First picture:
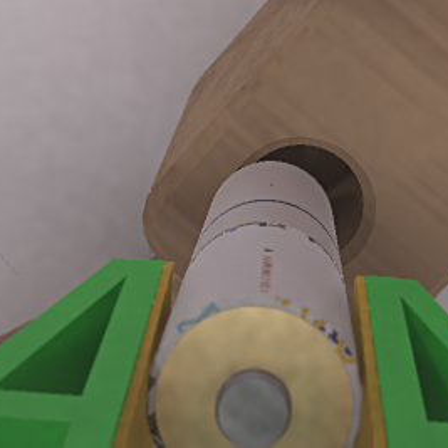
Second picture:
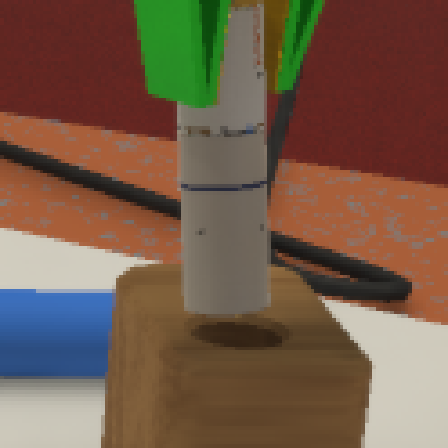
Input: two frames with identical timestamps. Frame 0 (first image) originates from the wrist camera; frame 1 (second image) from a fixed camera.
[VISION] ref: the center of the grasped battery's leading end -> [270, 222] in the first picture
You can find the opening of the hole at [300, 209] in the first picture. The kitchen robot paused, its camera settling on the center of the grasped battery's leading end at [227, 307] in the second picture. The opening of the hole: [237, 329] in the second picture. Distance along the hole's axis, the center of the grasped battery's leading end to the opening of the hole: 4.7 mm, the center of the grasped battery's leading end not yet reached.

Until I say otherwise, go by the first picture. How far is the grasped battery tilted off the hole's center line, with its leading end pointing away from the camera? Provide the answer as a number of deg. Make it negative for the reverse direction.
10
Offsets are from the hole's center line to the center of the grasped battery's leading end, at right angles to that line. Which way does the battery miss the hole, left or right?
left
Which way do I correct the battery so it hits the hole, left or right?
right
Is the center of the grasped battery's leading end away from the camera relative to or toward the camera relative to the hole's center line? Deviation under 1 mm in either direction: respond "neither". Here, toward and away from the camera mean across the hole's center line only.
neither
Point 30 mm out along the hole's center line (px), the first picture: [298, 337]
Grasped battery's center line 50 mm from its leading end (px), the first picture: [253, 404]
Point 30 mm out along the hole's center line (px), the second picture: [255, 157]
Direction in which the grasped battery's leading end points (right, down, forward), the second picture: [0.07, 0.96, 0.28]
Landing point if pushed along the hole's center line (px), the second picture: [224, 333]
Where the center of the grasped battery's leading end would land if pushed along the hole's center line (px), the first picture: [272, 206]
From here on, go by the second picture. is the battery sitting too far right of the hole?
no
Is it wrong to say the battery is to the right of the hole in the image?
Yes
